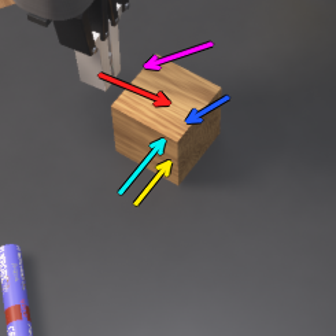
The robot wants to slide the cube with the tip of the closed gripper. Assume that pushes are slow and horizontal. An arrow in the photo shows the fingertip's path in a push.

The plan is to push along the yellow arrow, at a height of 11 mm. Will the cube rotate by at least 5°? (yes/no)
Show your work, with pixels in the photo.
The push goes from (136, 203) to (169, 162).
In the photo, it goes mostly up.
The center of mass is at (167, 120). Projected to the push's height, it's at (167, 133).
The push's line passes right of the center of mass.
Pushing up, right of the center of mass, turns it counterclockwise.
Answer: yes
